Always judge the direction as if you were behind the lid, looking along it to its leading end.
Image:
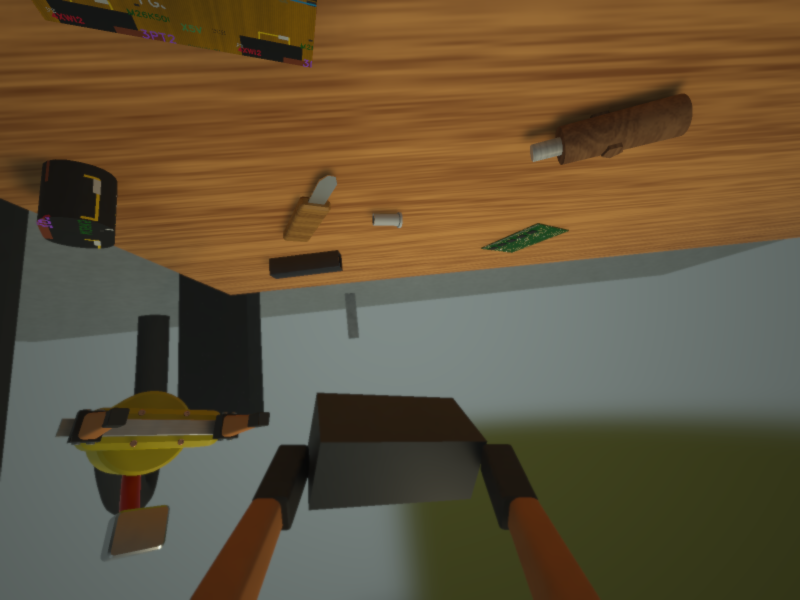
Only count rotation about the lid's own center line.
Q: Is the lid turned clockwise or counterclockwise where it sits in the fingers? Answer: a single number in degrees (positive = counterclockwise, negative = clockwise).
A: -12
